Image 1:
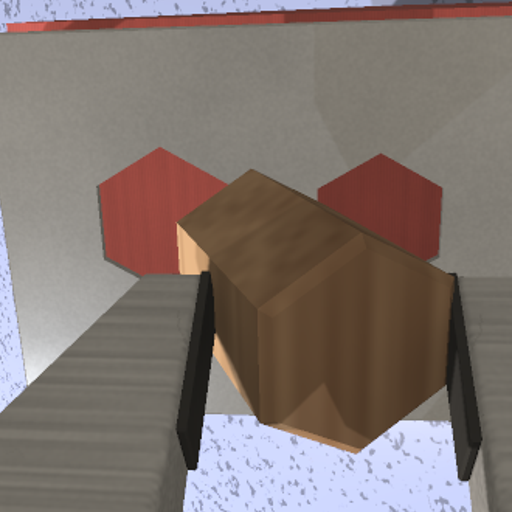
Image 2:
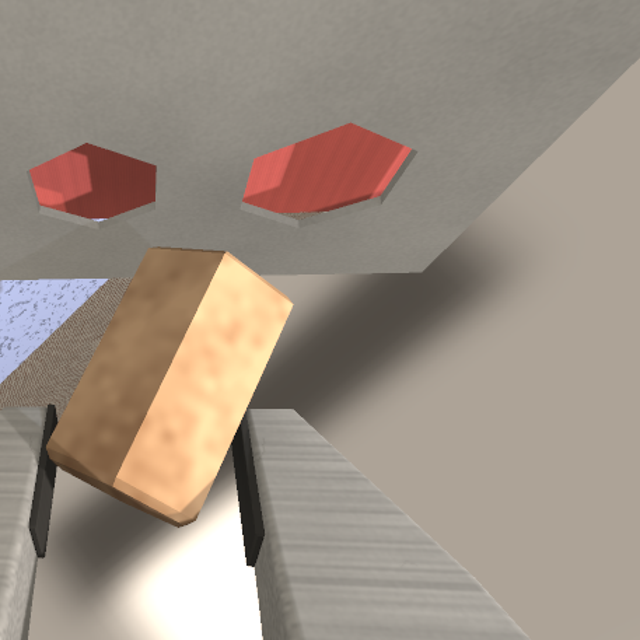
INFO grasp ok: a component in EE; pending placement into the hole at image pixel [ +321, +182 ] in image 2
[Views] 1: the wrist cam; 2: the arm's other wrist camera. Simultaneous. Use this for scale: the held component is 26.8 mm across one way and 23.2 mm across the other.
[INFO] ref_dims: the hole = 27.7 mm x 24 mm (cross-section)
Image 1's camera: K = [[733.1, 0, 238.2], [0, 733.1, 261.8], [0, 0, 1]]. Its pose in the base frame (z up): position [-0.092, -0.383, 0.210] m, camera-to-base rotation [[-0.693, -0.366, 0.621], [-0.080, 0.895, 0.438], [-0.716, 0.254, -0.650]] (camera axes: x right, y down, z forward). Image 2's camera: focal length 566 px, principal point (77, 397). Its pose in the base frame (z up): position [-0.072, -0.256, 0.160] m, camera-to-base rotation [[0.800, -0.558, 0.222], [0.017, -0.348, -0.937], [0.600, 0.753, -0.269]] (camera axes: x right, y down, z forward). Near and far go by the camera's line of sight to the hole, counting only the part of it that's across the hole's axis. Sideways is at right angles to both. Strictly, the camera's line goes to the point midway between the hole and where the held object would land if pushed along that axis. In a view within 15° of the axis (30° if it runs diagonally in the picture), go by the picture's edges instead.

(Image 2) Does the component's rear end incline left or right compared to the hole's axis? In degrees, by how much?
left, 24°

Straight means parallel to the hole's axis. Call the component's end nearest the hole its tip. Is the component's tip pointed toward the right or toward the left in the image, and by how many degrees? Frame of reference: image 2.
Toward the right, 24°

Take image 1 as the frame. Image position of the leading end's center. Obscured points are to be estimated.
(251, 253)

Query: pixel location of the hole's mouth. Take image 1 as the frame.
(165, 223)

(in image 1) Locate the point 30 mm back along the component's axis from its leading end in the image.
(336, 329)

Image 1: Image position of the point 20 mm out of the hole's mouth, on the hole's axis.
(138, 260)

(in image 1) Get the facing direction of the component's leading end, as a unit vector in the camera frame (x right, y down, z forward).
[-0.31, -0.31, 0.90]

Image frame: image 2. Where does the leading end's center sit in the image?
(216, 288)

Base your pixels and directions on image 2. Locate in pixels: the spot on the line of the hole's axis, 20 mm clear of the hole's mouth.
(330, 294)

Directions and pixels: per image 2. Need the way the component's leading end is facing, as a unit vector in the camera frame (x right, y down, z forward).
[0.45, -0.88, 0.18]

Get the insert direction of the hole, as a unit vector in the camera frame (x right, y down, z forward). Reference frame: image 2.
[0.04, -0.97, 0.25]

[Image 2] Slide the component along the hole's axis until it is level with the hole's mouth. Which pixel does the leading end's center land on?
(213, 189)

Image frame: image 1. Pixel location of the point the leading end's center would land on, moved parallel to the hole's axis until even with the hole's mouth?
(261, 219)

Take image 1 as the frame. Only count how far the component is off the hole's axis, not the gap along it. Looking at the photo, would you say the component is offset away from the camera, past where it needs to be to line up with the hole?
No

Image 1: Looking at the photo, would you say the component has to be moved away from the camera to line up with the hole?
Yes
